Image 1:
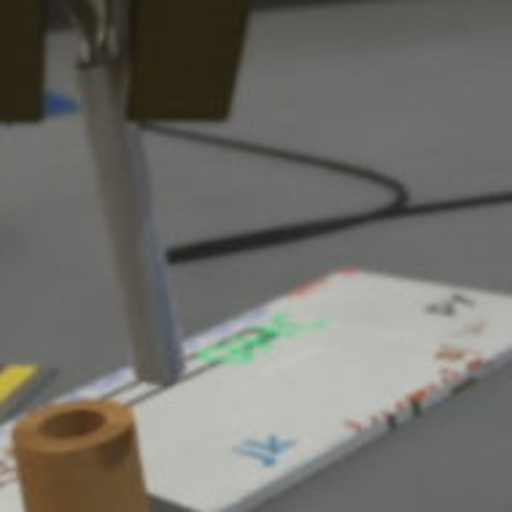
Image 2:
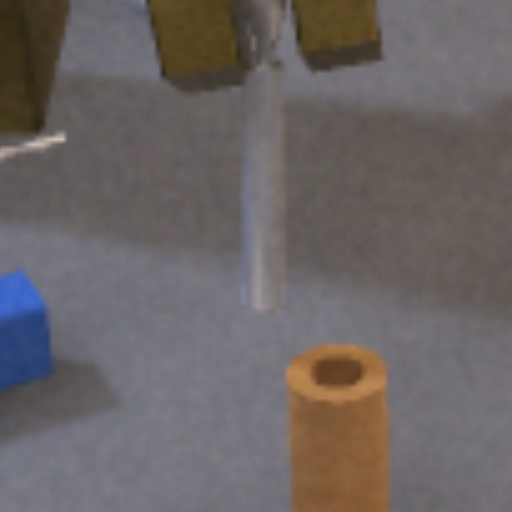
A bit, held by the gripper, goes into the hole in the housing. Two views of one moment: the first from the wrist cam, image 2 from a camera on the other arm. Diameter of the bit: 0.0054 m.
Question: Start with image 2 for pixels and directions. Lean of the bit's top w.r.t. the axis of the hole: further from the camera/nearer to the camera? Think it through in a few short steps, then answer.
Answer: If it were straight, the bit would be seen about 59° from end-on
It's seen about 65° from end-on
Its top leans 65 - 59 = 6° further from the camera, so its bottom points nearer to the camera
So: further
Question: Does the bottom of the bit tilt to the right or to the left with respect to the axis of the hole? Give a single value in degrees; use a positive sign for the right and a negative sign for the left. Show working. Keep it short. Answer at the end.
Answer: Bottom at (262,307)
30 mm back along its center line: (263,90)
If it were straight, that would be at (253,99)
The difference has a component of 10.5 px to the right
At about 7.86 px/mm, that's 10.5 / 7.86 = 1.3 mm
Its top leans asin(1.3 / 30) = 2° that way, so its bottom points to the left
So: -2
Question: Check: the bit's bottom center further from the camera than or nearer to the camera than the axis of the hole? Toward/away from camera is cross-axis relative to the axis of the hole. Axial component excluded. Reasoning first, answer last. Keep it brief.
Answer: Image 2: bottom at (262,307), hole at (337,372)
Image 1: bottom at (161,375), hole at (72,423)
Let g be the gap along the axis, d the offset away from image 2's camera, and s the offset to the right in image 2
s ≈ -9.6 mm
In image 2 it looks 8.5 mm out along the axis: 0.83 g + 0.55 d + 0.02 s = 8.5
In image 1 it looks 3.3 mm out along the axis: 0.93 g - 0.38 d = 3.3
Solving: g = 6.2 mm, d = 6.5 mm
So: further
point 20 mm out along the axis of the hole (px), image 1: (41,241)
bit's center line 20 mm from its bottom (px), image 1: (124,189)
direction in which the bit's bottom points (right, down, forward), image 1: [0.20, 0.96, 0.20]
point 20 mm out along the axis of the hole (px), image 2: (333,235)
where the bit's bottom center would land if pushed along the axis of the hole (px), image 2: (264,347)
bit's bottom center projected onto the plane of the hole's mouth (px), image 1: (170,432)
